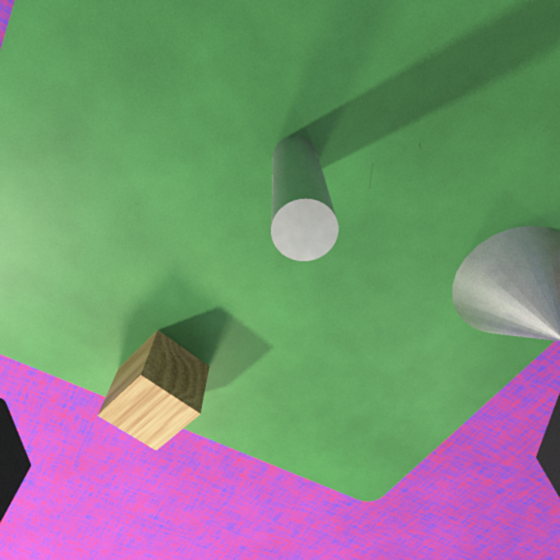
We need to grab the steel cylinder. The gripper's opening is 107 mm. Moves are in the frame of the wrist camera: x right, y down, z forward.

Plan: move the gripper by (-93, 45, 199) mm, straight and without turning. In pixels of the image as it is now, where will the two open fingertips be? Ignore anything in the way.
(47, 400) and (218, 398)

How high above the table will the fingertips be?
26 mm

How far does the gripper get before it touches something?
All the way
